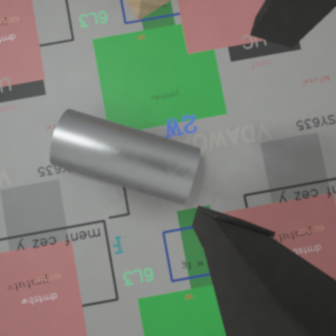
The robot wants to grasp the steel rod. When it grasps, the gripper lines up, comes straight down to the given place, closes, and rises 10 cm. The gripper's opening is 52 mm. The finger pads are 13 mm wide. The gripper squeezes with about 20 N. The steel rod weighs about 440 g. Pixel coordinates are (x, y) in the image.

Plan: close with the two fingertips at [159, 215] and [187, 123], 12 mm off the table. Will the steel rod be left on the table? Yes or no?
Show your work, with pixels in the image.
Way in: clear.
The fingers overlap it by 19 mm from their tips.
Width at the pads: 31 mm
Once gripped, the pads press on it head-on.
Weight: about 440 g
Center of mass: [126, 156], 26 mm horizontally from the middle of where it's gripped
The pads can hold that.
Answer: No
